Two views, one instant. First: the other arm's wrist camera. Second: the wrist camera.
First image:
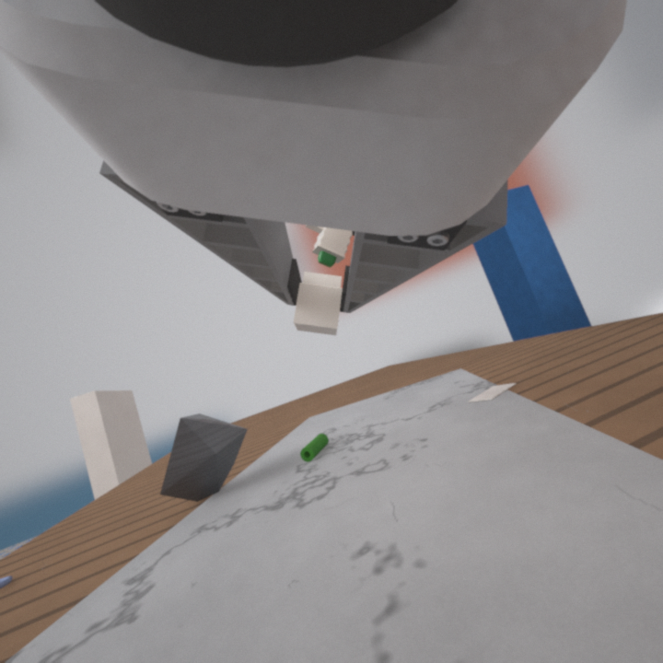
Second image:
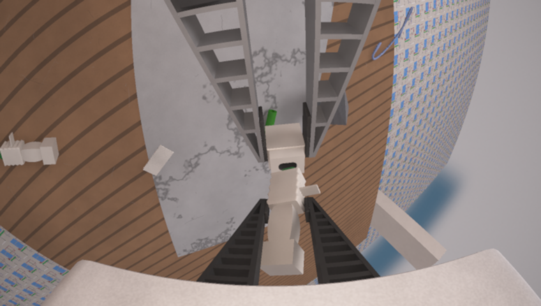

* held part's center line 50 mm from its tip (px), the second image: (282, 242)

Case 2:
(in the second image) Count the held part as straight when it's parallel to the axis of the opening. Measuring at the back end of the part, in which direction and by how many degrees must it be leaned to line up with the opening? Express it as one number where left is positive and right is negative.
-10°

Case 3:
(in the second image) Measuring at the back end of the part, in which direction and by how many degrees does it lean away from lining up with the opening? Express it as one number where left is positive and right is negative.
+10°
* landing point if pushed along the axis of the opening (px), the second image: (287, 161)
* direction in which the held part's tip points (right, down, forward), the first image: [-0.31, 0.94, -0.15]

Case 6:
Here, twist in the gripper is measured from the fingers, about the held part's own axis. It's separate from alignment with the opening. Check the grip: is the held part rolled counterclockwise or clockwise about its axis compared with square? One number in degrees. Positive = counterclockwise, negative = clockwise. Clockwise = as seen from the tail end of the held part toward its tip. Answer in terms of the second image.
20
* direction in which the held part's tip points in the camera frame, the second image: [0.11, -0.69, 0.72]

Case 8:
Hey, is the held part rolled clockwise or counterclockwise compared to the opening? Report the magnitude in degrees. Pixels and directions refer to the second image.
counterclockwise, 19°
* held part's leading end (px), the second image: (289, 170)
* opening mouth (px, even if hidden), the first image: (323, 278)
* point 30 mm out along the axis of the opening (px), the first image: (329, 235)

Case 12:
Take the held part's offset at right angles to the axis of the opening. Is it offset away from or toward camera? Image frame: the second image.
Toward

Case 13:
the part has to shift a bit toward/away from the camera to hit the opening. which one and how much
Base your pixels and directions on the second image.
away, 5.1 mm
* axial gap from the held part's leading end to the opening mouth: 0.0078 m
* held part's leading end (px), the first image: (325, 264)
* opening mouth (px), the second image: (287, 166)
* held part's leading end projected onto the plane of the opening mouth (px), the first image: (323, 276)
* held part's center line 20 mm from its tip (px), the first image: (334, 235)
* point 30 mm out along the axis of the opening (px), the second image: (293, 203)

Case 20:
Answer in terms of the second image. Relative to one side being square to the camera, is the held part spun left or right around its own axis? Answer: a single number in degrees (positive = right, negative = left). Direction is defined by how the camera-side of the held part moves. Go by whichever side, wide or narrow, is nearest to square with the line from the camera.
-23
